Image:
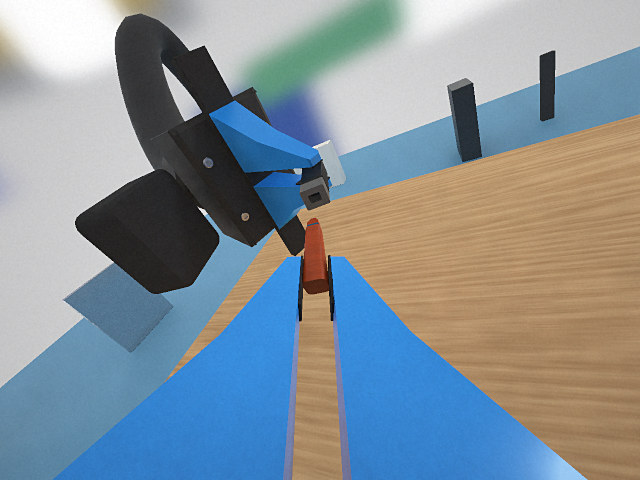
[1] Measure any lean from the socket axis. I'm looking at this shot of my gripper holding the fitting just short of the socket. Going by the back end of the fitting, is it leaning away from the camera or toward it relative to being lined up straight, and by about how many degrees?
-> Away from the camera, 10°
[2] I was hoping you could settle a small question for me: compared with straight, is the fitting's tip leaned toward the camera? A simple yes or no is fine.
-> Yes
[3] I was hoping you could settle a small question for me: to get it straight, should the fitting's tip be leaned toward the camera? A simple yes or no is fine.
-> No
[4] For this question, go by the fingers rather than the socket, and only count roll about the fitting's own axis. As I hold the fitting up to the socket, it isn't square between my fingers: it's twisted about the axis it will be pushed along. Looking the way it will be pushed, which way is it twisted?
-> Counterclockwise
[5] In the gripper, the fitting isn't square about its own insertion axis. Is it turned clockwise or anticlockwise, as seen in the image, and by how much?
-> anticlockwise, 18°
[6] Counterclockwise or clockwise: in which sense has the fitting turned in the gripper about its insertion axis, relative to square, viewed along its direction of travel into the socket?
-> Counterclockwise
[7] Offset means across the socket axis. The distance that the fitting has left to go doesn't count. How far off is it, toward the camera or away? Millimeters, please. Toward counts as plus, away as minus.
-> -5 mm
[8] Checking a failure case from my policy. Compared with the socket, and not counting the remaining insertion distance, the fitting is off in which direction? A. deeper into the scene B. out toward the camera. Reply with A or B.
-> A
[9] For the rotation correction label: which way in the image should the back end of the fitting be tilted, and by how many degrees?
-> Left, 2°
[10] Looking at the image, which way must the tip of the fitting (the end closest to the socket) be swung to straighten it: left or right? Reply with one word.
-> right
